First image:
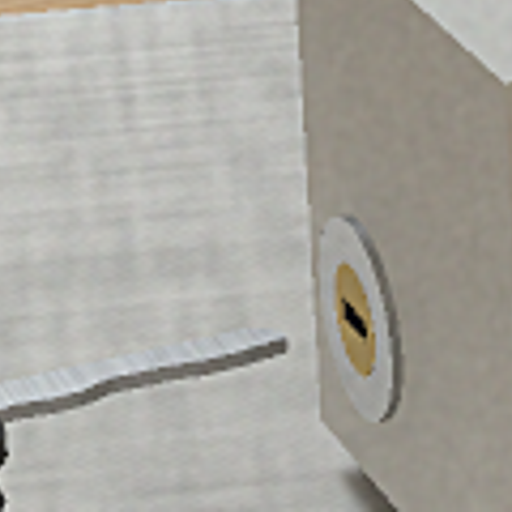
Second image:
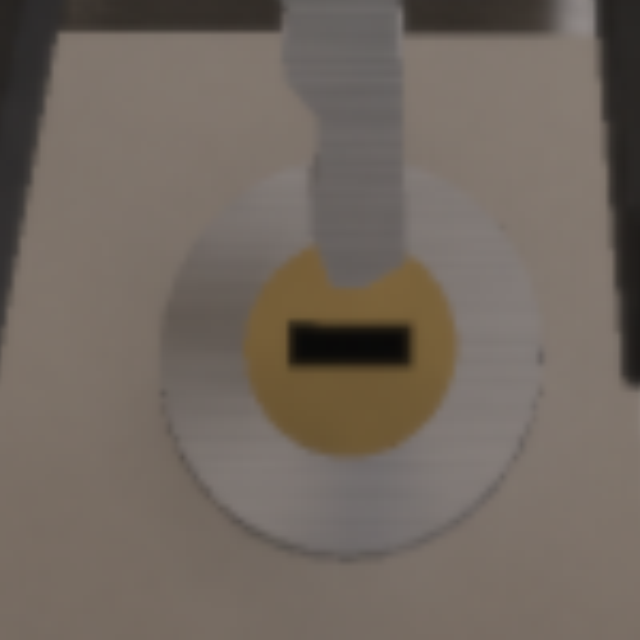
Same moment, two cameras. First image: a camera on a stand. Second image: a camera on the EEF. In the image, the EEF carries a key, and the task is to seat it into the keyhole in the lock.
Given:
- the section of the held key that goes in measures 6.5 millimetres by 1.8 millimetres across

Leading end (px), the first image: [284, 341]
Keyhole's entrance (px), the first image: [354, 319]
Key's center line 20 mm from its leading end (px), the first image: [108, 380]
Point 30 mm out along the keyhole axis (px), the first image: [92, 378]
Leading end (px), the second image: [348, 270]
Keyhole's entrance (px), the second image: [350, 344]
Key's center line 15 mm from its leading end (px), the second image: [343, 146]
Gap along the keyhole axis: 8 mm
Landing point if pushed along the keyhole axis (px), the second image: [351, 332]
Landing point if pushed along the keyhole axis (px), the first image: [355, 325]

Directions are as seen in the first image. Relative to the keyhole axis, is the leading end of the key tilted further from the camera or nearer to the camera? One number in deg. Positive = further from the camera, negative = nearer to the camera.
0

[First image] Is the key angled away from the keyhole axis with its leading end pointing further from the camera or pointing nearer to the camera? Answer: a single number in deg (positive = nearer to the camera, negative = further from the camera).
0

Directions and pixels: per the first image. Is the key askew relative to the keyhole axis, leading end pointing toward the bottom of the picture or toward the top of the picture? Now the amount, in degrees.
0°

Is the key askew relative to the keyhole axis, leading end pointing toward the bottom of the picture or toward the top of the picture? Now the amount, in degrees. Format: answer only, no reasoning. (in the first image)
0°
